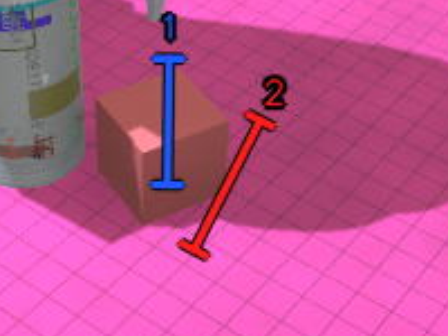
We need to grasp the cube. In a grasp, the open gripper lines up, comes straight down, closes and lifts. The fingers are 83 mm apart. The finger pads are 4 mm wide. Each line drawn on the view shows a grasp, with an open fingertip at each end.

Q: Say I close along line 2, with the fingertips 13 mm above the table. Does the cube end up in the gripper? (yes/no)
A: no
